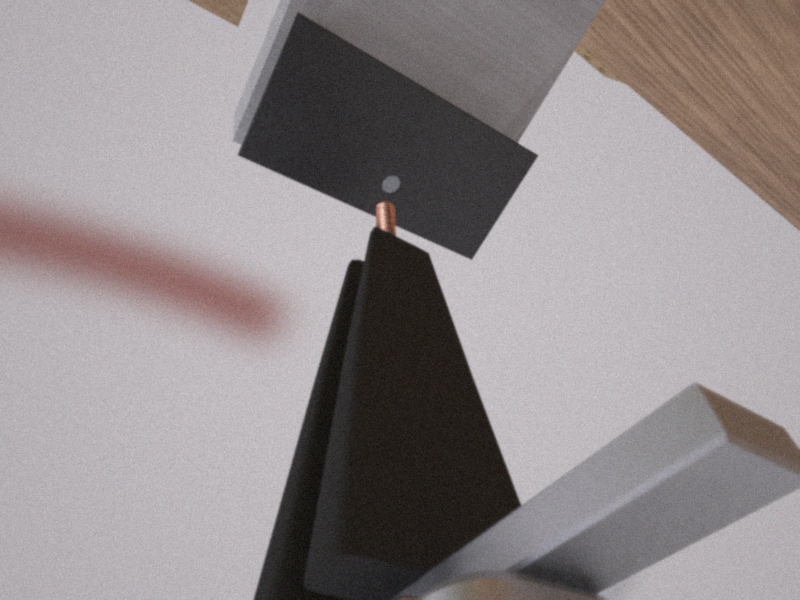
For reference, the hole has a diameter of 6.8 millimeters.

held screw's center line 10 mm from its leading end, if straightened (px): [392, 220]
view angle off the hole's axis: 23 deg
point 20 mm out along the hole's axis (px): [405, 205]
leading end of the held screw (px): [385, 208]
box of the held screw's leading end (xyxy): [376, 200, 394, 216]
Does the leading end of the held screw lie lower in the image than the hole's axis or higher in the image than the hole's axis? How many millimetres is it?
0.2 mm lower
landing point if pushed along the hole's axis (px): [372, 187]
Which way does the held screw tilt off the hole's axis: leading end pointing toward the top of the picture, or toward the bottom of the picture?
up
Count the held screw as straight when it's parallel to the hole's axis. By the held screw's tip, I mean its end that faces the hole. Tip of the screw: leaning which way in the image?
Right
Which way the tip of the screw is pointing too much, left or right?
It points too much to the right.
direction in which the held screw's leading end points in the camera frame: [-0.03, -0.64, 0.77]
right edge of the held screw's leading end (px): [394, 208]
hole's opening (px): [391, 185]
